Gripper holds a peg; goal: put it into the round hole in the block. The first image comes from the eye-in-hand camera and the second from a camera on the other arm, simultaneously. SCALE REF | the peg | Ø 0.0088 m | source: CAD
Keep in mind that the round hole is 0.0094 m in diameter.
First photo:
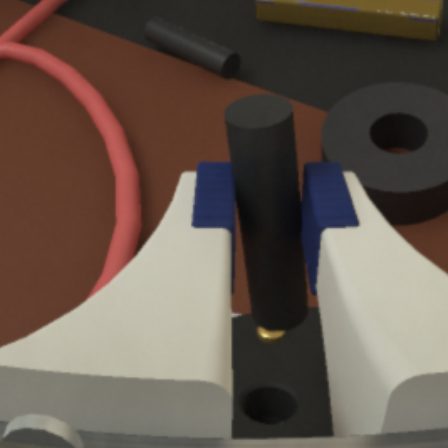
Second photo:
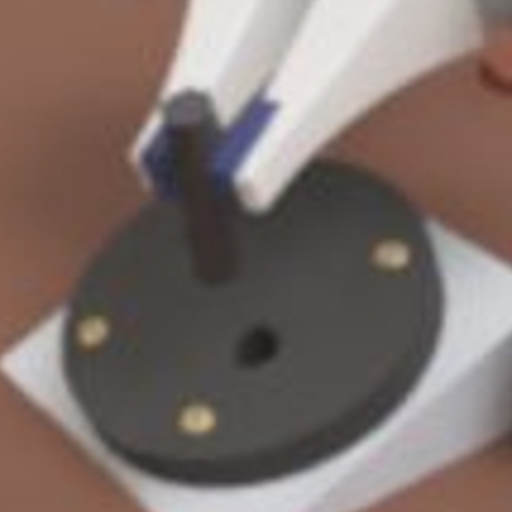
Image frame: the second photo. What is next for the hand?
Tilt the peg's rear end 10° to the left, pivoting on its tip. Move the peg 0.7 mm toward the viewer. Then guide it straight in.
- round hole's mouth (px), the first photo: [269, 402]
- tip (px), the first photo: [280, 311]
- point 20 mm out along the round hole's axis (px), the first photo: [276, 316]
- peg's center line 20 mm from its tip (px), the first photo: [269, 211]
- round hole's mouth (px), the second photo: [254, 345]
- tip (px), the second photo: [217, 268]
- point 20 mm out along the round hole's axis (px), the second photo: [220, 275]
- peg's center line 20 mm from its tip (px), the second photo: [201, 183]
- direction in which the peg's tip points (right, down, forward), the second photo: [0.21, 0.63, 0.75]
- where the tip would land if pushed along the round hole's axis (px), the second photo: [253, 343]
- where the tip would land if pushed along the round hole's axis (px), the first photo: [272, 404]
